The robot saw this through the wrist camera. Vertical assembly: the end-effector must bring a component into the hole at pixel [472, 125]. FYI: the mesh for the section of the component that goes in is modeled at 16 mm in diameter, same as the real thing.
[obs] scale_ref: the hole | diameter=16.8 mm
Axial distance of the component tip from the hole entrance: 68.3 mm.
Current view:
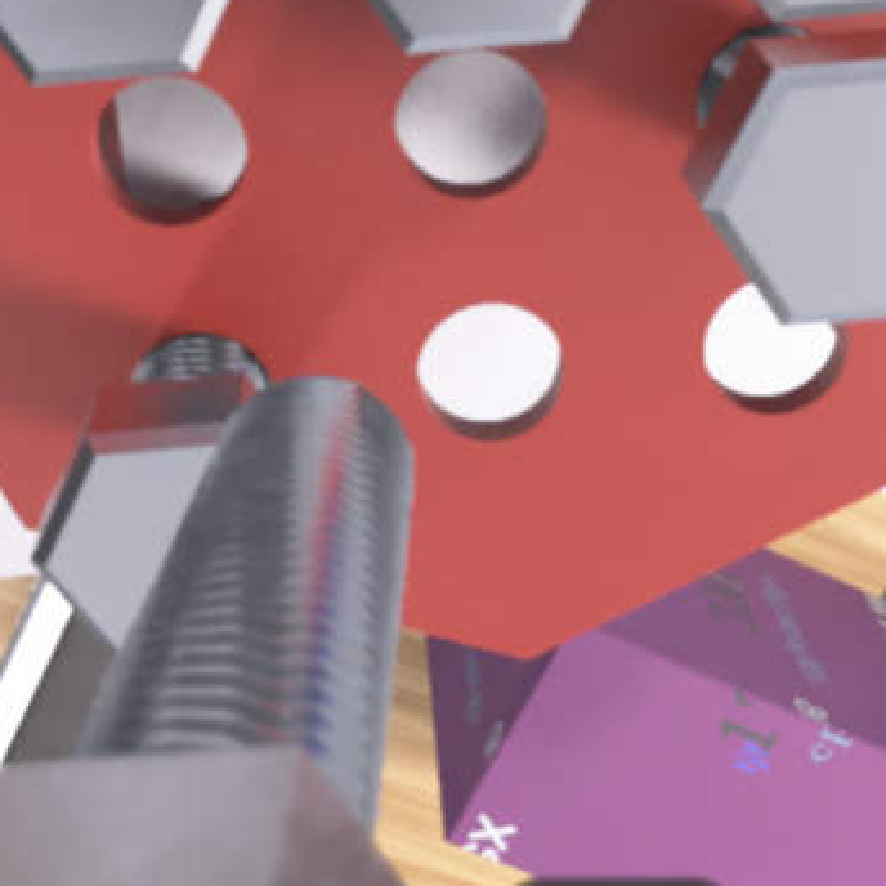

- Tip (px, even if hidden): (316,467)

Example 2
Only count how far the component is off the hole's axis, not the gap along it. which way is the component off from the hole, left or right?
left
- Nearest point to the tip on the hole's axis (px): (530,342)
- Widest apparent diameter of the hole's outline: 153 px
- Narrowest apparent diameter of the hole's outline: 148 px
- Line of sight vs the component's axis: 17°
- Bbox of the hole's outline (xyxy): [395, 49, 548, 199]
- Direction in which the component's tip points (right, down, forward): [0.00, -0.22, 0.97]
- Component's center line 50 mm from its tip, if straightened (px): (311,826)
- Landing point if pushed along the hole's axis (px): (319,217)

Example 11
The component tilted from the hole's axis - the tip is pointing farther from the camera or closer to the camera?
Farther

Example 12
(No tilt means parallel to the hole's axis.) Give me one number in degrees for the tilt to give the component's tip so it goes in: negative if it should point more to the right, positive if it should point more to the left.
+3°

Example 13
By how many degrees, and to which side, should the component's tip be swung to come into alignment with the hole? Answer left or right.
3 degrees, left
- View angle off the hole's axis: 15°

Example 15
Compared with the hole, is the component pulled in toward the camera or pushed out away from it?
Pushed out

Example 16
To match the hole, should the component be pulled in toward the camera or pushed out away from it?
Pulled in
